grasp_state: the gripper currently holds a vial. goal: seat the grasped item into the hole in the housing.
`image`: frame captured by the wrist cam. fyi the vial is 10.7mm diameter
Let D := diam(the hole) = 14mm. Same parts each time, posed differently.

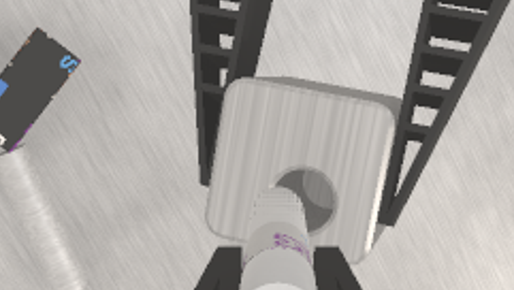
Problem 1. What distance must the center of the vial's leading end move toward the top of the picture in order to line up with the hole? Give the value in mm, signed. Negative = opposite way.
0.9

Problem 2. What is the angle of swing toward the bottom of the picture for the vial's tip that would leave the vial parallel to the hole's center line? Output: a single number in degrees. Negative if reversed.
1

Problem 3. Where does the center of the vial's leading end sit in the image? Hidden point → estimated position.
[278, 211]

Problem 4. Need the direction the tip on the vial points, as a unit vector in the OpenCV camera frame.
[0.00, -0.18, 0.98]

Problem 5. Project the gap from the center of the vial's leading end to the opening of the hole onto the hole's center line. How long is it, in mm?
Can't tell exactly from nearly end-on: roughly 1 to 22 mm. A side view would help.

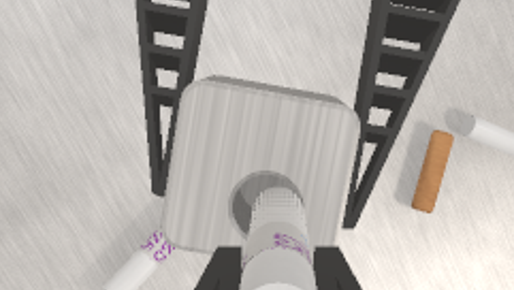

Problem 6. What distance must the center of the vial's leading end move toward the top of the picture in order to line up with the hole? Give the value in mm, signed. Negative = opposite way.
0.6

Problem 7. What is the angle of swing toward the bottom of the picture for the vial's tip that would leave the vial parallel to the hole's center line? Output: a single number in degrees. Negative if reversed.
0

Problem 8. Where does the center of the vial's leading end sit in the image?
[278, 211]

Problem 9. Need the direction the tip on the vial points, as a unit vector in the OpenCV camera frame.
[0.00, -0.18, 0.98]

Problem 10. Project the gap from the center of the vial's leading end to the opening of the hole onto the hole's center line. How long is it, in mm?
Can't tell exactly from nearly end-on: roughly 0 to 13 mm. A side view would help.

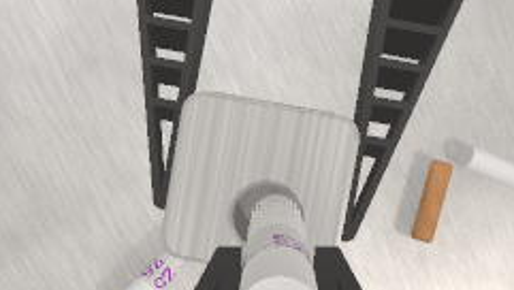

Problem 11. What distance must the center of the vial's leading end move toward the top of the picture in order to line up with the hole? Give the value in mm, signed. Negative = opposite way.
0.0

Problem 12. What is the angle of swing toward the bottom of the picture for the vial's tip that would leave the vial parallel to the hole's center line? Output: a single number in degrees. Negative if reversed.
1

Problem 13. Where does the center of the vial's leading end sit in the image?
[275, 219]

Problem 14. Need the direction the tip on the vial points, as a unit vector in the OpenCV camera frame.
[-0.01, -0.15, 0.99]

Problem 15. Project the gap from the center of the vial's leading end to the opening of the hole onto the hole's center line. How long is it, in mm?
Can't tell exactly from nearly end-on: roughly 0 to 14 mm. A side view would help.

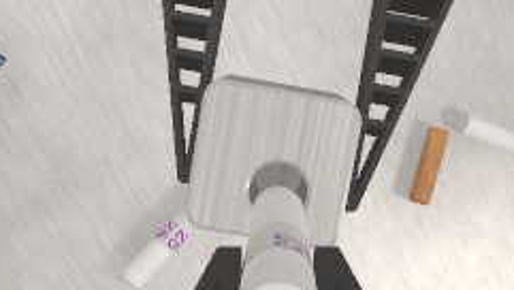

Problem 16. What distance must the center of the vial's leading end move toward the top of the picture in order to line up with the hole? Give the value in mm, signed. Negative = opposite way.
0.0

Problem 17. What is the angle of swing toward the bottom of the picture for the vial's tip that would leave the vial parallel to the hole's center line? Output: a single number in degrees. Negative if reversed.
0

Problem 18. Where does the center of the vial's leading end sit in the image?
[278, 211]

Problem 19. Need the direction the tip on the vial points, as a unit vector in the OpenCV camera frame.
[0.00, -0.18, 0.98]

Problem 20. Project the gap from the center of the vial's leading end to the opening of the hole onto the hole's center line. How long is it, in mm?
Can't tell exactly from nearly end-on: roughly 18 to 42 mm. A side view would help.

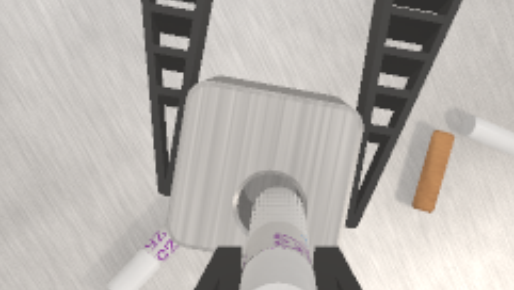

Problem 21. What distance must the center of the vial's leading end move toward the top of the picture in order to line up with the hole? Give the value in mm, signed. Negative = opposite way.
0.4

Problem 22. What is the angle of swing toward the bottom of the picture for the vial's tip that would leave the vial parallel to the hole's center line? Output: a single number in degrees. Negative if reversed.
0

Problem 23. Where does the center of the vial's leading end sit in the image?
[278, 211]

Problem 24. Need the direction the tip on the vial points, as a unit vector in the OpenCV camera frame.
[0.00, -0.18, 0.98]

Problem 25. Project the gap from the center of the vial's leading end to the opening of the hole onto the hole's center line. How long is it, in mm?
Can't tell exactly from nearly end-on: roughly 0 to 16 mm. A side view would help.

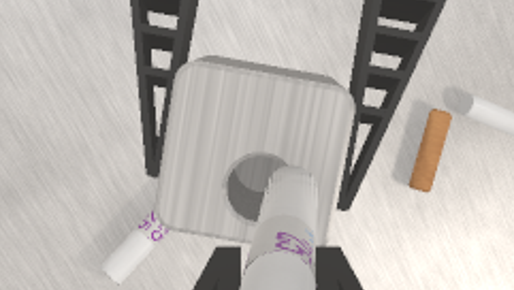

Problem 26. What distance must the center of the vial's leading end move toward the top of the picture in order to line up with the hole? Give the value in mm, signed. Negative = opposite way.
-0.1

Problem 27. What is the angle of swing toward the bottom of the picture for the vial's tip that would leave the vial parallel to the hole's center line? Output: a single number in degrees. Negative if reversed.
3

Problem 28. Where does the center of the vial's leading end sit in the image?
[291, 189]

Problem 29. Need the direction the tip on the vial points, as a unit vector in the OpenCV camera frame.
[0.04, -0.26, 0.97]

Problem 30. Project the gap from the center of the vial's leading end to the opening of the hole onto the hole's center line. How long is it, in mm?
Can't tell exactly from nearly end-on: roughly 0 to 13 mm. A side view would help.

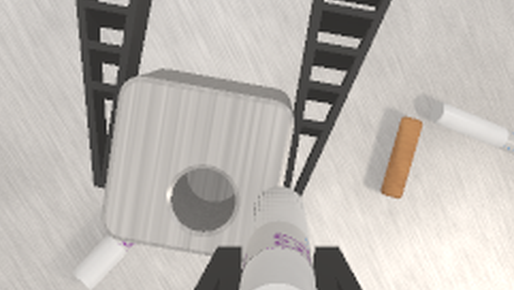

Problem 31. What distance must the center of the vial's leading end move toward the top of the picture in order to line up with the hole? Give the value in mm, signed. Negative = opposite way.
0.9

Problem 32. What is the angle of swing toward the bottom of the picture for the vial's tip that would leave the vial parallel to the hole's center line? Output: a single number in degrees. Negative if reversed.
-1

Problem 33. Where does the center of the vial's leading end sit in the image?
[279, 210]

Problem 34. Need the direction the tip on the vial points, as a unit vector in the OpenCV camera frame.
[0.00, -0.18, 0.98]

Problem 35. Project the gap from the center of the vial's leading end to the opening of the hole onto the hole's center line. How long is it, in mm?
Can't tell exactly from nearly end-on: roughly 0 to 20 mm. A side view would help.

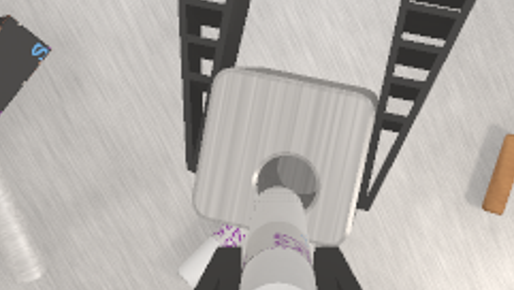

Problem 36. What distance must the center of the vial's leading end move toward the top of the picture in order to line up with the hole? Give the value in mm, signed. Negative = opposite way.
2.8

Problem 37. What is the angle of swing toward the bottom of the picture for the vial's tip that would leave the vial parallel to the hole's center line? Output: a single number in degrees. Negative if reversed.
1

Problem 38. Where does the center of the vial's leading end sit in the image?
[278, 211]

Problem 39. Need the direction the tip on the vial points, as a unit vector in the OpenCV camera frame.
[0.00, -0.18, 0.98]

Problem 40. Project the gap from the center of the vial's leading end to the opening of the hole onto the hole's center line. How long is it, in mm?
Can't tell exactly from nearly end-on: roughly 11 to 34 mm. A side view would help.
